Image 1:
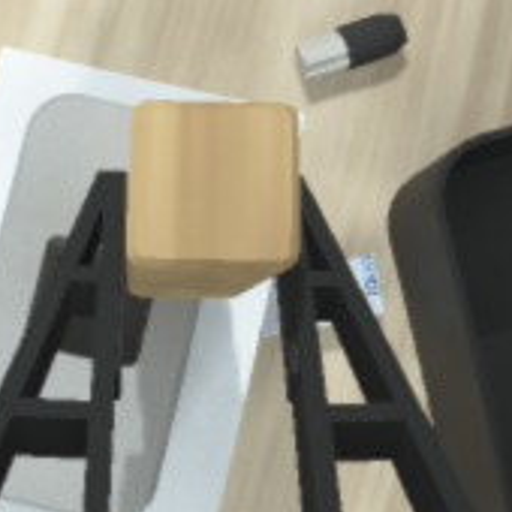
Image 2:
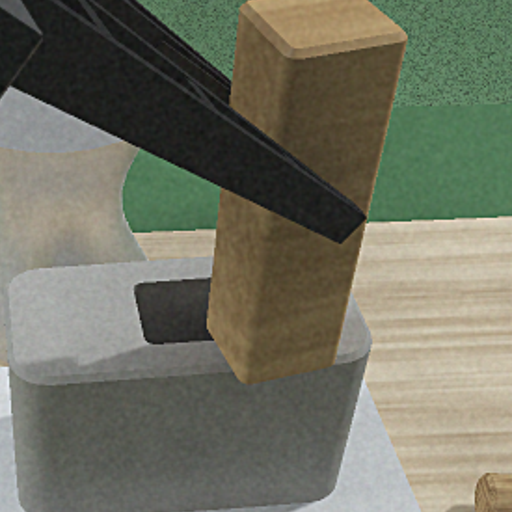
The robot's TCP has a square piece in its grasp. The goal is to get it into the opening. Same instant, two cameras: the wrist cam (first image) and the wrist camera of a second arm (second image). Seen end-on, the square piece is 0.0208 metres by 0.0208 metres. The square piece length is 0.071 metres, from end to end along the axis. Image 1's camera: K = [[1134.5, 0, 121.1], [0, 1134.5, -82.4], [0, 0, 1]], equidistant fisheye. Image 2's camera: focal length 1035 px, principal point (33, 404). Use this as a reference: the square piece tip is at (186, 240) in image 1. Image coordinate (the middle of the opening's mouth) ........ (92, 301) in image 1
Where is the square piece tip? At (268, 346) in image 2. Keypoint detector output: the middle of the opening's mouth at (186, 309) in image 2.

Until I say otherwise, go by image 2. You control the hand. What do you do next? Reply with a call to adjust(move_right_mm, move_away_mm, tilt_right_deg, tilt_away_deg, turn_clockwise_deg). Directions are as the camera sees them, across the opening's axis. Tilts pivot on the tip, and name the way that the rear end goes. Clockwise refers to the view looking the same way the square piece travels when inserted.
adjust(-17.9, 9.5, 0, 0, 11)

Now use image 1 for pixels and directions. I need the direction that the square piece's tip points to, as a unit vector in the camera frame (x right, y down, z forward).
[0.01, 0.37, 0.93]

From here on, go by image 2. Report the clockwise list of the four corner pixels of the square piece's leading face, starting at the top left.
(209, 327), (290, 310), (330, 366), (244, 385)

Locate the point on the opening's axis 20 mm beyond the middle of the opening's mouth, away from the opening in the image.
(193, 233)

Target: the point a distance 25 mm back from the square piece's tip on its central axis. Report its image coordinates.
(284, 248)

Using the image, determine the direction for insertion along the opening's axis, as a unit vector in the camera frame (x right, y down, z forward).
[0.04, 0.71, 0.70]

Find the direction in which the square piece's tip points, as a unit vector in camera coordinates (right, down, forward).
[0.04, 0.71, 0.70]

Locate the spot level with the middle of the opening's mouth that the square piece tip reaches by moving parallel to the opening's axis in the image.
(268, 347)

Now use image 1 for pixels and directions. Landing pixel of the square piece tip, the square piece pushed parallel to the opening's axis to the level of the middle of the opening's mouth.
(186, 240)

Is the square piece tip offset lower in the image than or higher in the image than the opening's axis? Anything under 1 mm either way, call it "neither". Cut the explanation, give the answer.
Higher

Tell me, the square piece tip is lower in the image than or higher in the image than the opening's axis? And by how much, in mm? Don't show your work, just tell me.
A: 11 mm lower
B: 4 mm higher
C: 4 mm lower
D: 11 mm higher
D
